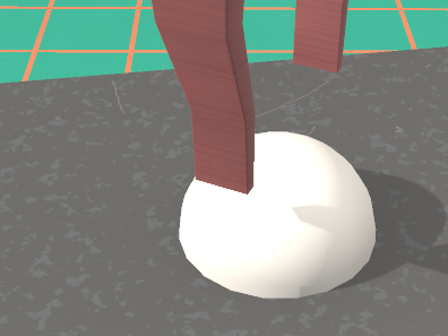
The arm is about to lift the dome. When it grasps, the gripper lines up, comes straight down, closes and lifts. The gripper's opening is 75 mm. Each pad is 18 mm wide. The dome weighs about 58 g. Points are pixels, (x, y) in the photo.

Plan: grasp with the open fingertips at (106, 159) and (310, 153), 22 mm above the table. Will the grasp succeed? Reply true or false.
false
